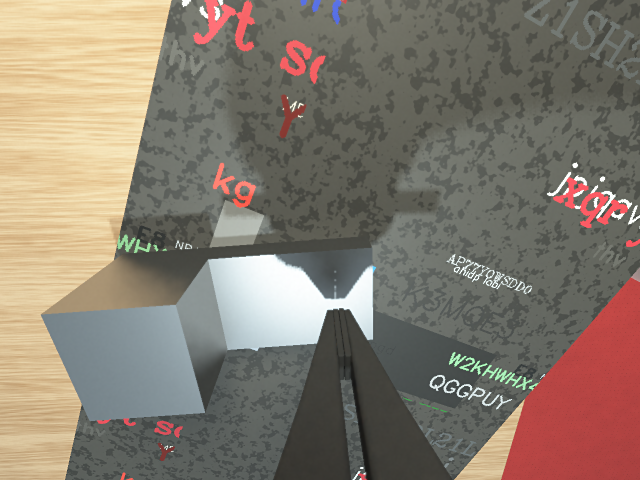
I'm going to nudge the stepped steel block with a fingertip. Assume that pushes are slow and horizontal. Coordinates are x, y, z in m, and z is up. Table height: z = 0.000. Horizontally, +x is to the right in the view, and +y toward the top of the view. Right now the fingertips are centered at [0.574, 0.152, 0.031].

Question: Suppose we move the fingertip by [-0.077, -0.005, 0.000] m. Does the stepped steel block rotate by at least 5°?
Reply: No.
